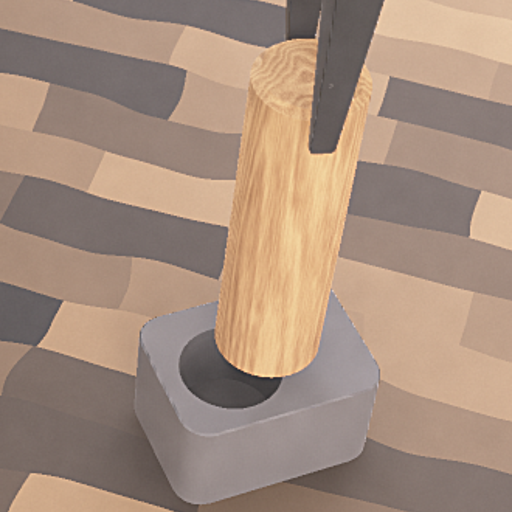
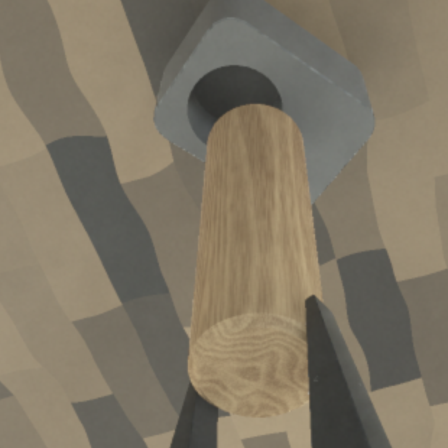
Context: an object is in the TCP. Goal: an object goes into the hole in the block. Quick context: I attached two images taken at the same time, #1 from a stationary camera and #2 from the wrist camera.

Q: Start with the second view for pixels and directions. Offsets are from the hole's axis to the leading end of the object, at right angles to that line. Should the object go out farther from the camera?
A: No
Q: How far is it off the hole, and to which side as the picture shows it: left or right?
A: 6.5 mm to the right
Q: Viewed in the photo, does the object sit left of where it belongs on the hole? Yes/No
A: No
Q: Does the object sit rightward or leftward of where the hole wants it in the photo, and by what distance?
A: Rightward, 6.5 mm
